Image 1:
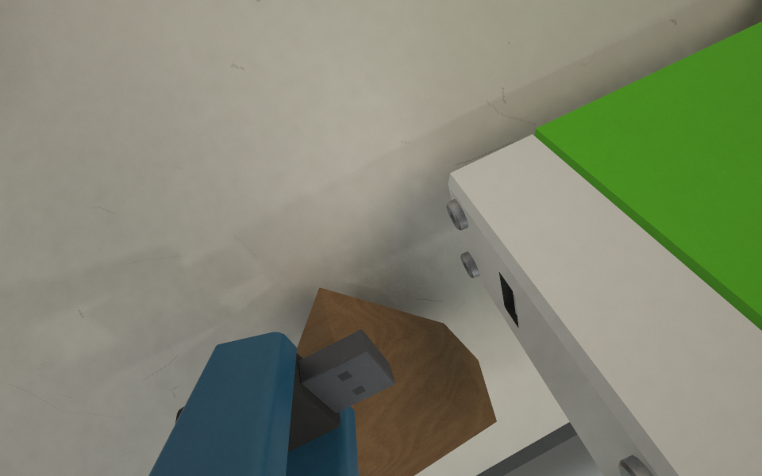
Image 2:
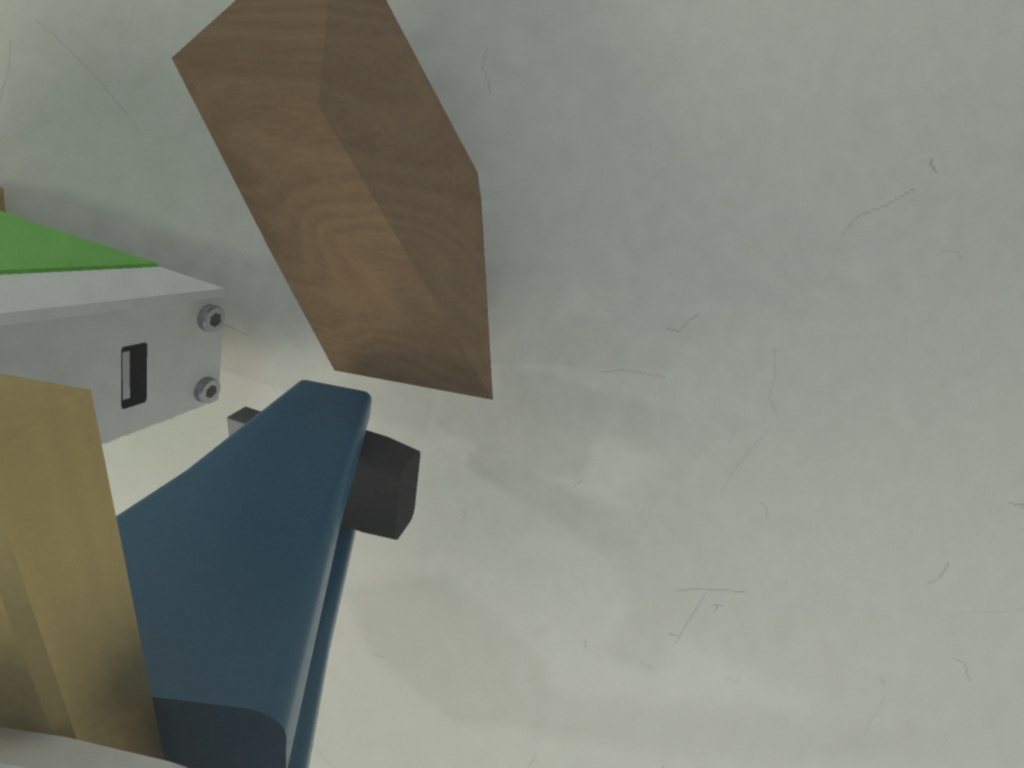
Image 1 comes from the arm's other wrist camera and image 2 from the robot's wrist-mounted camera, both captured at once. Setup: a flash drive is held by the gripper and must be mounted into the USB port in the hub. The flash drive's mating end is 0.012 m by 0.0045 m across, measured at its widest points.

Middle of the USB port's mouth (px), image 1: (509, 301)
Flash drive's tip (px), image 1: (379, 357)
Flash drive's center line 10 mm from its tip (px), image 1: (327, 383)
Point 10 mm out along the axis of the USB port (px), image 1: (457, 325)
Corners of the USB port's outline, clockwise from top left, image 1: (498, 270), (514, 293), (518, 329), (504, 307)
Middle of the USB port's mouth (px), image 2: (134, 375)
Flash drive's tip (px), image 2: (238, 439)
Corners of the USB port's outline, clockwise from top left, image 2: (120, 347), (147, 341), (146, 401), (121, 410)
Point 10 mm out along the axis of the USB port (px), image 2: (179, 392)
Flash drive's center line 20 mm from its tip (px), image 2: (336, 472)
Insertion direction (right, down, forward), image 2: [-0.94, -0.31, 0.14]
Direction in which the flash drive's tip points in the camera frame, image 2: [-0.95, -0.27, 0.16]
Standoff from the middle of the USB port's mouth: 24.3 mm
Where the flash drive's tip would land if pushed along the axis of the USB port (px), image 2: (127, 396)
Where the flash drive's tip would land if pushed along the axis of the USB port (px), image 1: (511, 295)
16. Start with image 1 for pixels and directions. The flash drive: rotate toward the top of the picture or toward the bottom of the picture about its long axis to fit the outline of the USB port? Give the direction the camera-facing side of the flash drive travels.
Down
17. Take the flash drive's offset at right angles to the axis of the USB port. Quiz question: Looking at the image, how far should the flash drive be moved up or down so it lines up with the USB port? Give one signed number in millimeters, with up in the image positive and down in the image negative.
-0.6 mm
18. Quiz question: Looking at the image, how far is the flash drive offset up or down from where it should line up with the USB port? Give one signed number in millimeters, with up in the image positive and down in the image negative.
+0.6 mm
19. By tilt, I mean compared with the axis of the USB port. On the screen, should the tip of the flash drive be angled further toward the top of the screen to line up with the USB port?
No
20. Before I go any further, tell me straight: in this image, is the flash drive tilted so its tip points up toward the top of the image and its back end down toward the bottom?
Yes
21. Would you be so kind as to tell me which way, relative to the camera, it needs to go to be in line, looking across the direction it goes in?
Away from the camera
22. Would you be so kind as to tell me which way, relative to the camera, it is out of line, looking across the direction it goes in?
Toward the camera
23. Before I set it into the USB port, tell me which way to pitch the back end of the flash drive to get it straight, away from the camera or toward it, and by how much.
Toward the camera by 2°
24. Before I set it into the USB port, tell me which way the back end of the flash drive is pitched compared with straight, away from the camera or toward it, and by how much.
Away from the camera by 2°
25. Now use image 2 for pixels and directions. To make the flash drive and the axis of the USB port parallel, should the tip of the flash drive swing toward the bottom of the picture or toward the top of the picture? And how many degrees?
2° up
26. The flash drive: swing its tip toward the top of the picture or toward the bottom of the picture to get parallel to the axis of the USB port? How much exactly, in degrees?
2° up
